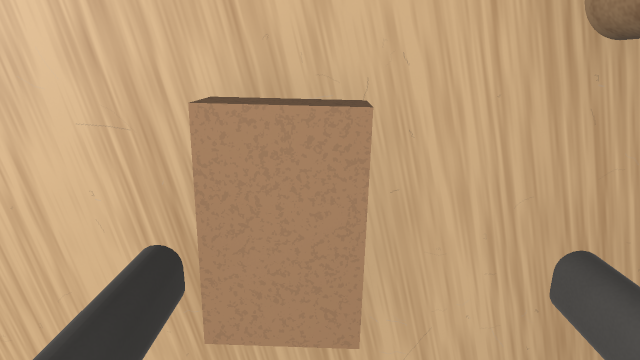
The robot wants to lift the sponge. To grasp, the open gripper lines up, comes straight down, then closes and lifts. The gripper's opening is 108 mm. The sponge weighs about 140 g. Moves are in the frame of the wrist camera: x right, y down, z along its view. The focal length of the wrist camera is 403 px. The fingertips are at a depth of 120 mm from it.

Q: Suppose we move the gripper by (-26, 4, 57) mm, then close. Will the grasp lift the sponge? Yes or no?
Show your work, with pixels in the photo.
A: Open fingertips: (170, 253) and (416, 256)
Their height above the table: 7 mm
Way in: clear.
The fingers overlap it by 20 mm from their tips.
Width at the pads: 63 mm
Once gripped, the pads press on it head-on.
Weight: about 140 g
Center of mass: (285, 222), 18 mm horizontally from the middle of where it's gripped
The pads can hold that.
Answer: Yes
